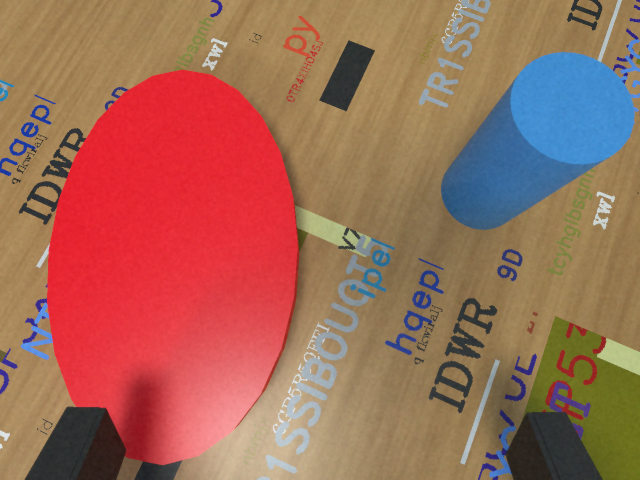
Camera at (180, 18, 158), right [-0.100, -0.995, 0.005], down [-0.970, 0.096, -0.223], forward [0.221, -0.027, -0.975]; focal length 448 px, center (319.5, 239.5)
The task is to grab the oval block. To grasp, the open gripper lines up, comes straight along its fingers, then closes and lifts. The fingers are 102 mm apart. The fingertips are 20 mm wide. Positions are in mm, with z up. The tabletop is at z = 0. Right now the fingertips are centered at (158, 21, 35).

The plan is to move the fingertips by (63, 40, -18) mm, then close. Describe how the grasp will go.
It's held firmly, and lifts cleanly.

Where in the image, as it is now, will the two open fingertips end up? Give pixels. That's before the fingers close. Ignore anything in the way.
(19, 226) and (333, 230)

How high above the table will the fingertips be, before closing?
16 mm

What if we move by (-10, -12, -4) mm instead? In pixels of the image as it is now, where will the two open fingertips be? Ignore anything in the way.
(172, 460) and (562, 465)

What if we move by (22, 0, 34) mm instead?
(42, 340) and (566, 346)
